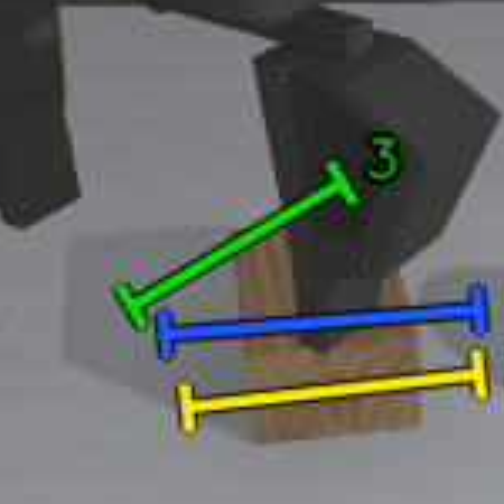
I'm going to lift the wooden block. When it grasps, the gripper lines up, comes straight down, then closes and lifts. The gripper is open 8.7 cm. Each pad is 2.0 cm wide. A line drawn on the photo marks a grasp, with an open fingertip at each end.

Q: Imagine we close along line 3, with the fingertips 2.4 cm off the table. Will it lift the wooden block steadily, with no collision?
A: No
